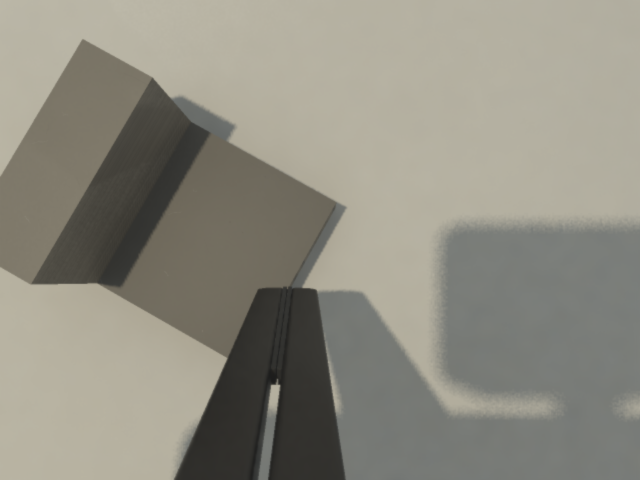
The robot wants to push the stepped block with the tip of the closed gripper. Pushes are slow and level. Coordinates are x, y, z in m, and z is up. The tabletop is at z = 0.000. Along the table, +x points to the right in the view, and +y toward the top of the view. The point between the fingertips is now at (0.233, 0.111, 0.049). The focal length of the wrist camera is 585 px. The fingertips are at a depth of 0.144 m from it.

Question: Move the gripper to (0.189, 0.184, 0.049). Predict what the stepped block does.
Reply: It slides, and turns counterclockwise by about 20° (seen from above).
